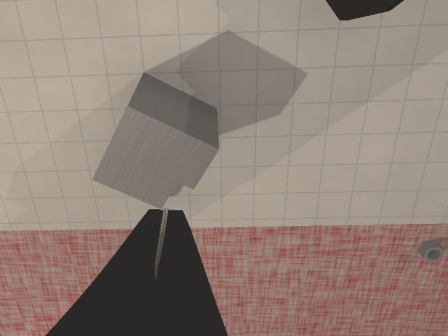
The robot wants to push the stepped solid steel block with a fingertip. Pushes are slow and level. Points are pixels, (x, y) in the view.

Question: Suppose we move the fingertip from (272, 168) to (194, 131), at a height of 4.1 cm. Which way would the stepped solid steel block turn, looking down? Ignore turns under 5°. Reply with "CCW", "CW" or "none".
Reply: CCW
